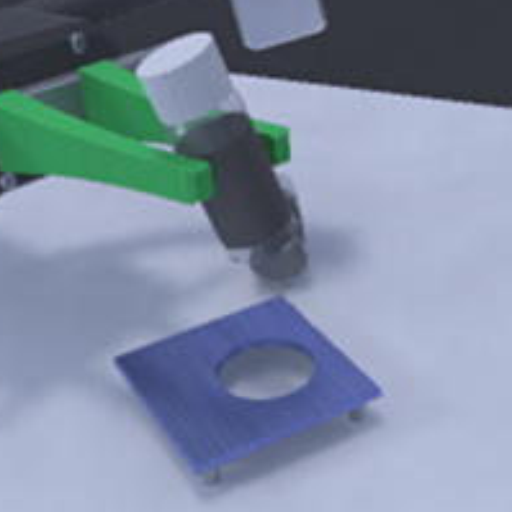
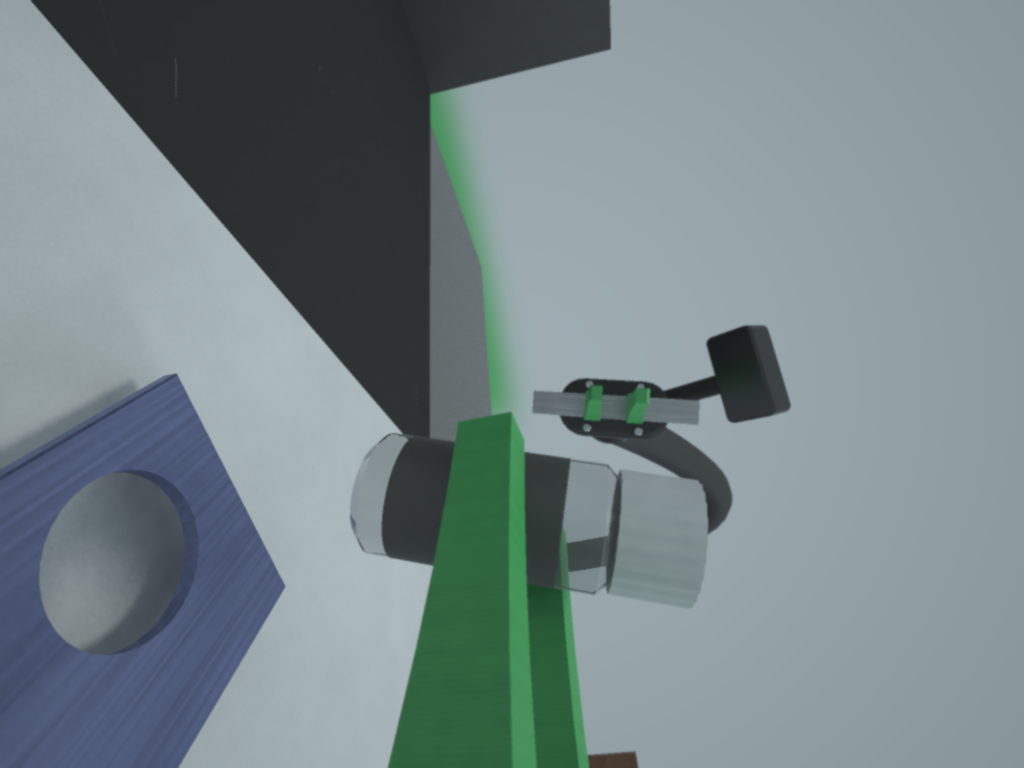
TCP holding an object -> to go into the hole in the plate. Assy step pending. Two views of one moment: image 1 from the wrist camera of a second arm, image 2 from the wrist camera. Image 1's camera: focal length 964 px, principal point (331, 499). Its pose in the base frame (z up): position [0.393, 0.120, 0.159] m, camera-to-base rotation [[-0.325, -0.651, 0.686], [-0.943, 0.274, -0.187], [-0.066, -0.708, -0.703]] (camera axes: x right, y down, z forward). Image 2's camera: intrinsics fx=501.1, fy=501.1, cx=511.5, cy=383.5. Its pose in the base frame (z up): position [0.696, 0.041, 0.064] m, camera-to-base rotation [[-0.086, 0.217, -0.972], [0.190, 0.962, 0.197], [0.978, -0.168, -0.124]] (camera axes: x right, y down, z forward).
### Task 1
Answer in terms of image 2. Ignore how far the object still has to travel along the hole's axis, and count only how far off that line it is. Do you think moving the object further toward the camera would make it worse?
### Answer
No

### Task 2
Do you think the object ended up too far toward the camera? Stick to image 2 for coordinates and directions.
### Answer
No

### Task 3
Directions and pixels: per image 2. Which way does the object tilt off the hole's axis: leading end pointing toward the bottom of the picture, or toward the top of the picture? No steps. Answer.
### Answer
up

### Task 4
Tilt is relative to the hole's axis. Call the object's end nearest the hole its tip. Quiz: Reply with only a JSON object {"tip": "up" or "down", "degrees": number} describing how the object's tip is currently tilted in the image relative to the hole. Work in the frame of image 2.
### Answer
{"tip": "up", "degrees": 17}

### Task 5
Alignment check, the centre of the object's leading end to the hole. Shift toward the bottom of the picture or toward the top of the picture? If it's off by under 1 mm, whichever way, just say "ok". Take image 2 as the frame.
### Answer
down

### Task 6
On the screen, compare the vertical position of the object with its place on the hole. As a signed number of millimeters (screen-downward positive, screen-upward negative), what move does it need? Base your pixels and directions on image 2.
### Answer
+5 mm

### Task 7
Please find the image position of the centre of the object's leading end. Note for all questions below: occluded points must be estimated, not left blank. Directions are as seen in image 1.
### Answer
(265, 245)

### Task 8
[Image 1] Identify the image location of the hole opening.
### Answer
(265, 367)

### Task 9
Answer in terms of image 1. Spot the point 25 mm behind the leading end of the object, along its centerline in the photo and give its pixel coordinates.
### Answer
(225, 162)

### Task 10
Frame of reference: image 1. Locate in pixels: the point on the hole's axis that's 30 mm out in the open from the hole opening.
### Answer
(253, 281)

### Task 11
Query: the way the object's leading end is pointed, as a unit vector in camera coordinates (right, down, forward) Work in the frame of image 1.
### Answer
[0.35, 0.66, 0.67]

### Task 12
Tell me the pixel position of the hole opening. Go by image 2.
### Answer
(132, 556)

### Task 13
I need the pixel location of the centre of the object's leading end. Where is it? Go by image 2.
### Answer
(372, 490)

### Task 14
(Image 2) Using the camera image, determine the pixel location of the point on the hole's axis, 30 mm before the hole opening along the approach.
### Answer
(292, 534)

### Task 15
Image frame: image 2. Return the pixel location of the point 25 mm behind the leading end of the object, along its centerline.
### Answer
(516, 513)

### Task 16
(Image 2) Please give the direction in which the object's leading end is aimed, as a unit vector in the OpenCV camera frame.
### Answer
[-0.98, -0.12, 0.15]

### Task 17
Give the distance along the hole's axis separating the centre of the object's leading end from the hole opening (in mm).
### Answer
43 mm

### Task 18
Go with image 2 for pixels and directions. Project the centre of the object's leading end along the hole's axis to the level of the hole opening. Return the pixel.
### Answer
(149, 523)

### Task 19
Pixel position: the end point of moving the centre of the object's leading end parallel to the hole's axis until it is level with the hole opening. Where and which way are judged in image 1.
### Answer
(281, 374)

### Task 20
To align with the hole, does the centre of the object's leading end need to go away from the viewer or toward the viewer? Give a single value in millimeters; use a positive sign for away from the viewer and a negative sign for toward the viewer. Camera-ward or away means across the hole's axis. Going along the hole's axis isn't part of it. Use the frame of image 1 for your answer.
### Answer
4
